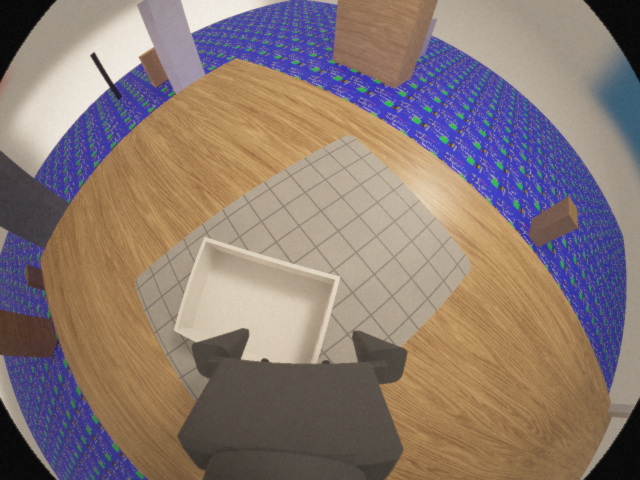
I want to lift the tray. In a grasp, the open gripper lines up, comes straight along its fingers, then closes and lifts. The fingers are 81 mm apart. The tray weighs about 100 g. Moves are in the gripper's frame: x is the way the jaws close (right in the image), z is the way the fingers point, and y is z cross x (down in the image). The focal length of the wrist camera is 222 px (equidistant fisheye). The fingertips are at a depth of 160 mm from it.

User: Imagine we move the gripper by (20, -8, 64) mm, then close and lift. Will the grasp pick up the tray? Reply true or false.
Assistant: true

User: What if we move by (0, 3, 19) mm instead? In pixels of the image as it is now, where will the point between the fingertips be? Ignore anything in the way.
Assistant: (301, 327)

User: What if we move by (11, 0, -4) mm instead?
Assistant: (314, 338)

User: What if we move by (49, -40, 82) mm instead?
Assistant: (349, 263)

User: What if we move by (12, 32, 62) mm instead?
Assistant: (314, 331)
